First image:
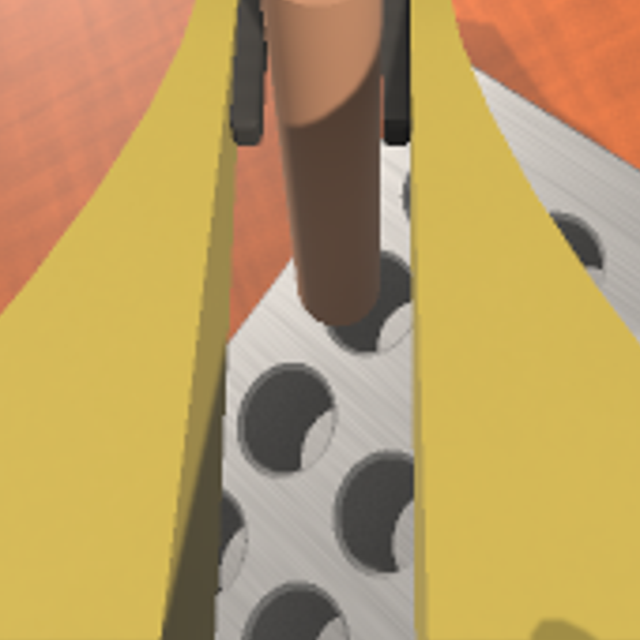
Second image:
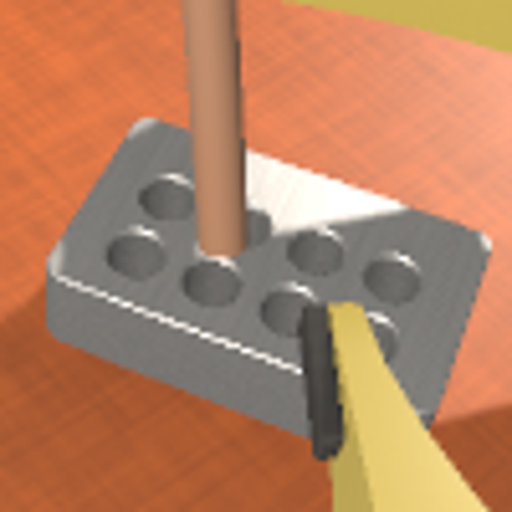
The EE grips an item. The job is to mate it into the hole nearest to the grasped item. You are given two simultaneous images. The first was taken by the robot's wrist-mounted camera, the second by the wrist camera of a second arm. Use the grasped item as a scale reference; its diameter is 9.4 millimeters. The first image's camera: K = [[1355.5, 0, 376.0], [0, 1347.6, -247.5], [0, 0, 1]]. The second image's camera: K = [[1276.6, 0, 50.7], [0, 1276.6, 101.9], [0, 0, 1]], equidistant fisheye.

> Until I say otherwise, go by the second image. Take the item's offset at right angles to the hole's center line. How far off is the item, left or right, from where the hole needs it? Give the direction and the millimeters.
1.1 mm right
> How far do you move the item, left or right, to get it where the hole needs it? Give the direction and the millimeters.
1.1 mm left
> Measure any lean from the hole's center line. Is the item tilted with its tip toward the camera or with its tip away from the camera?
It's tilted 17° with its tip toward the camera.
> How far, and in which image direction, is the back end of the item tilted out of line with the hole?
10° to the left
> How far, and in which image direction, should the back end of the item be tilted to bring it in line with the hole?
10° to the right
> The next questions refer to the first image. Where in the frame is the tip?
(338, 284)
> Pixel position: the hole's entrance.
(370, 301)
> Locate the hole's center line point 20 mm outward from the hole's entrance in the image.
(310, 247)
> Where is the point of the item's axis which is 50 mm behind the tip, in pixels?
(326, 76)
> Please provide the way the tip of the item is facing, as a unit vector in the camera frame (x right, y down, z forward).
[0.00, 0.66, 0.75]
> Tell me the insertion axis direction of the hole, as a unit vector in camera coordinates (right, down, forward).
[0.33, 0.60, 0.73]
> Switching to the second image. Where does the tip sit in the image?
(223, 244)
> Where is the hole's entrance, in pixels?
(212, 281)
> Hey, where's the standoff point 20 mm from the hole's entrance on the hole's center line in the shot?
(222, 214)
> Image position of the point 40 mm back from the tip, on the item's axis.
(212, 48)
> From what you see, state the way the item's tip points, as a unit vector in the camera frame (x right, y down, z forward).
[0.11, 0.89, 0.44]
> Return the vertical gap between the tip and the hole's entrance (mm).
11.0 mm
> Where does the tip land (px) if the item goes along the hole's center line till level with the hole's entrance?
(218, 280)
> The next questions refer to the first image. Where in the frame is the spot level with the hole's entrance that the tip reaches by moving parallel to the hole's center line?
(370, 312)
